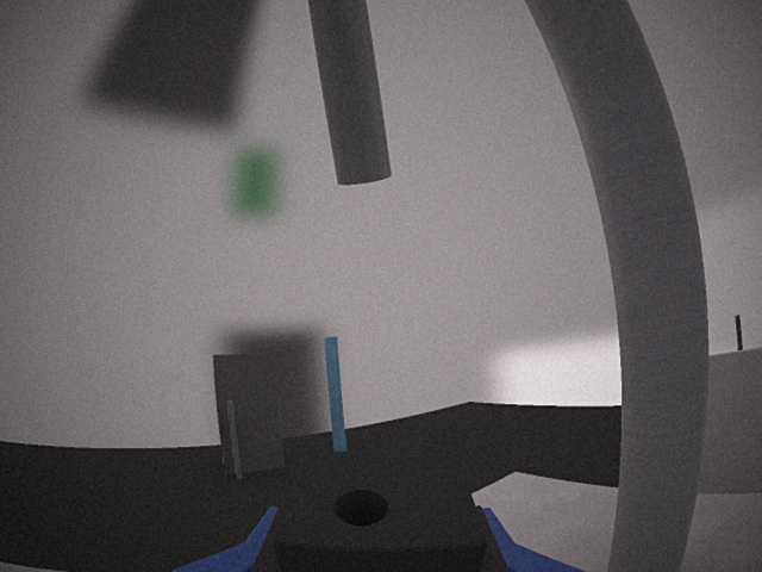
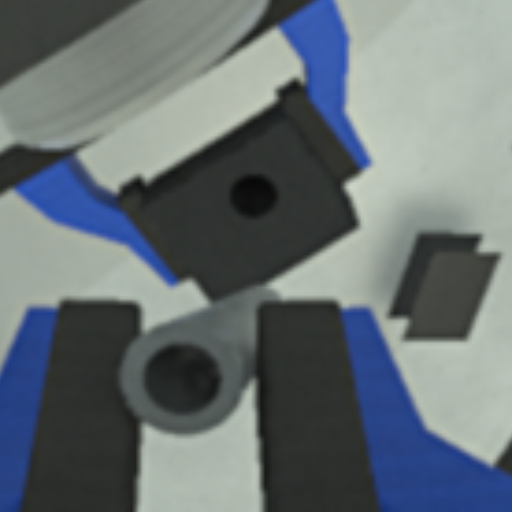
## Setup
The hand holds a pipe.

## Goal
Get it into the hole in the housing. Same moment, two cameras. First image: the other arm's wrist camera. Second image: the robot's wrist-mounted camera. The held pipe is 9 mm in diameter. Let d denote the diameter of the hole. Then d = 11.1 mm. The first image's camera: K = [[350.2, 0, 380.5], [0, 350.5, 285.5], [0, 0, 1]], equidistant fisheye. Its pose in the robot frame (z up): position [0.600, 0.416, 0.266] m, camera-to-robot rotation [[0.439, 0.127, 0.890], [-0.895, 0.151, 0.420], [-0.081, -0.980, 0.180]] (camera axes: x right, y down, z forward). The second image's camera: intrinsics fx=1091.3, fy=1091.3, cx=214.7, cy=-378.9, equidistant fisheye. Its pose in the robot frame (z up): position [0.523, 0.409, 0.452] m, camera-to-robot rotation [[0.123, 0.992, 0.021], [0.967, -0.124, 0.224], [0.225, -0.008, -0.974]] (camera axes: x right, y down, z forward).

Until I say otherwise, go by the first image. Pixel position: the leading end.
(364, 178)
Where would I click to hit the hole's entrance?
(361, 507)
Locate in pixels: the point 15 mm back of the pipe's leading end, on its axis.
(350, 89)
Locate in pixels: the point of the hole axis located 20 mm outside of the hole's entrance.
(358, 429)
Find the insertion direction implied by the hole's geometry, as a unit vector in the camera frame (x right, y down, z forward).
[0.00, 0.99, 0.16]
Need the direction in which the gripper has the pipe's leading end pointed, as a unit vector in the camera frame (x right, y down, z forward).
[0.14, 0.88, 0.45]
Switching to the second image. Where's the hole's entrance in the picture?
(253, 196)
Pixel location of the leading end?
(260, 310)
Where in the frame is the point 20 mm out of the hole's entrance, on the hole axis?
(253, 220)
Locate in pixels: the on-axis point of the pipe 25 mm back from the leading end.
(252, 317)
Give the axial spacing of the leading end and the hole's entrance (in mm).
63
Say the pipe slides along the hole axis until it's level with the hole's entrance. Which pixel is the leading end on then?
(259, 212)
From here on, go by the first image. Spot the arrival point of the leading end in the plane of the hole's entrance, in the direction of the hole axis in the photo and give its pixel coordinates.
(367, 494)
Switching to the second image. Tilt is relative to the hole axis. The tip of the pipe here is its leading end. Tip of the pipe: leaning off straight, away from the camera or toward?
Away
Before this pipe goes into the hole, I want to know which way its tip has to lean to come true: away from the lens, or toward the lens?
Toward the lens
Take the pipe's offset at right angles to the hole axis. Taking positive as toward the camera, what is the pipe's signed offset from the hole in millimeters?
-4 mm
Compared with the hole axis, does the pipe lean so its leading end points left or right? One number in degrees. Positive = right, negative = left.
3
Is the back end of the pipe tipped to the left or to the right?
left
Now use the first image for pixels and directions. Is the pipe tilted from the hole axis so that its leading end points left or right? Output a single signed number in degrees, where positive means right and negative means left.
9
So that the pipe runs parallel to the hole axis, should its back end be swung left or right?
right
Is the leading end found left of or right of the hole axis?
right
